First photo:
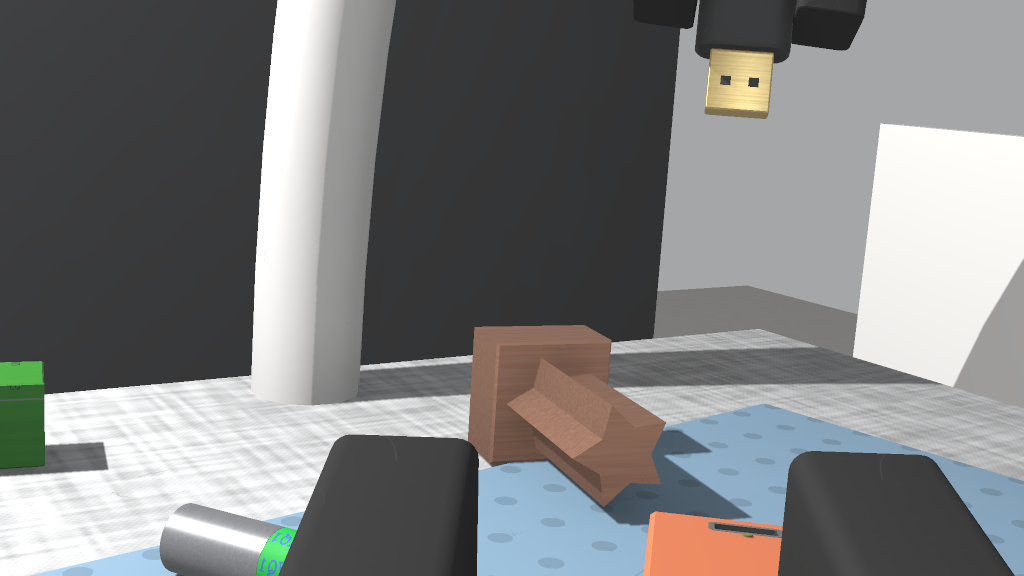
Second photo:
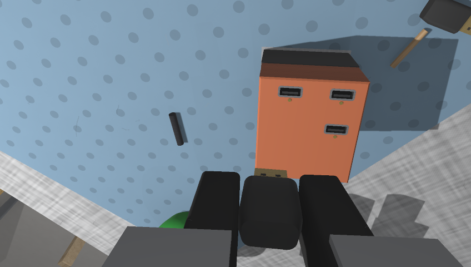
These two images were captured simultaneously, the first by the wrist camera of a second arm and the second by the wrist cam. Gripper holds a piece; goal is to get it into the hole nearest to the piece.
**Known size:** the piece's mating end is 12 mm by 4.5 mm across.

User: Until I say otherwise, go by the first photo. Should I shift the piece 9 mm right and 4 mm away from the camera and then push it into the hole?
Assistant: No. Swing the piece's rear end 11 degrees towards the camera, pivoting on its leading end. Then make that move, and guide it straight in.

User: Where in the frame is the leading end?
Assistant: (736,113)

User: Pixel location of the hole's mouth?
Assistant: (745,529)

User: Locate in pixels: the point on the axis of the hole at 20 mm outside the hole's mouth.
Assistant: (755,429)

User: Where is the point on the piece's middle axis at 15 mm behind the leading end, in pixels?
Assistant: (743,38)

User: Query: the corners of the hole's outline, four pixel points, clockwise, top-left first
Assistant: (714,523), (776,530), (778,536), (714,529)

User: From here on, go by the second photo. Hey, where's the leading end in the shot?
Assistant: (270,174)

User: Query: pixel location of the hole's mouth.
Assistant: (290,91)

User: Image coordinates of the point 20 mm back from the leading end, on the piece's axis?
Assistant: (269,200)

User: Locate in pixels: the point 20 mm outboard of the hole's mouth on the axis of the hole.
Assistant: (291,104)

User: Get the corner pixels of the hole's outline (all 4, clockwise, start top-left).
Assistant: (280,87), (301,88), (300,96), (279,95)

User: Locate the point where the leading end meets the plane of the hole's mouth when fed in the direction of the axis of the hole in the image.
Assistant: (274,96)

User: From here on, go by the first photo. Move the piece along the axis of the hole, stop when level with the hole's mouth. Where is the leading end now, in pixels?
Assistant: (698,528)

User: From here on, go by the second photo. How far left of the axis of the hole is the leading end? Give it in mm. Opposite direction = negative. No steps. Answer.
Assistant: +10
